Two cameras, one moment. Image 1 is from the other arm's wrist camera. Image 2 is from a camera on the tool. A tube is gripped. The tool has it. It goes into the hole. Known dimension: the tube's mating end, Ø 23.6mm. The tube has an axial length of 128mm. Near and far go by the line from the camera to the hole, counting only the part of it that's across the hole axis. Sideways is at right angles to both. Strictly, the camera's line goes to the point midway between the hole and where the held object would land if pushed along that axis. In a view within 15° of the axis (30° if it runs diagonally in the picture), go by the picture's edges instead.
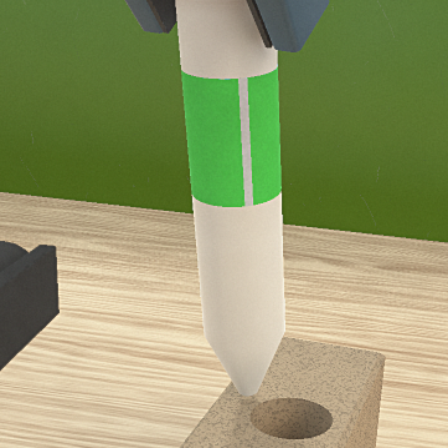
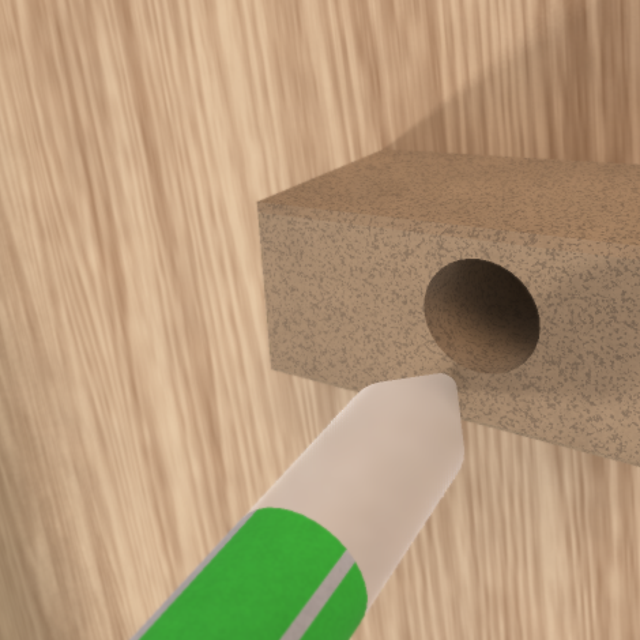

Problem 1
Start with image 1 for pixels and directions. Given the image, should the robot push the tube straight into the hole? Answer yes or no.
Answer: No. Tilt the tube's back end 4.2 degrees right and 6.4 degrees away from the camera, pivoting on its tip. Move the tube 13.3 mm right and 10.8 mm toward the camera. Then push it straight in.
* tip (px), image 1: [248, 390]
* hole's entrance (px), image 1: [291, 417]
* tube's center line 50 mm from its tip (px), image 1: [239, 237]
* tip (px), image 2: [443, 386]
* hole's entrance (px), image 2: [479, 317]
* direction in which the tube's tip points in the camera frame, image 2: [0.55, -0.39, 0.74]
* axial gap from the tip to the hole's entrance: 2.6 mm
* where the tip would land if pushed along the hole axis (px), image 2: [448, 381]
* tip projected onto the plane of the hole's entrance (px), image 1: [247, 398]

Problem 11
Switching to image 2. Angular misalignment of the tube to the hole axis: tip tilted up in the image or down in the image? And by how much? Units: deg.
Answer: up, 6.8 degrees

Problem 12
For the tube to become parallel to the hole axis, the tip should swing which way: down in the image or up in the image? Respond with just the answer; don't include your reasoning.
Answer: down
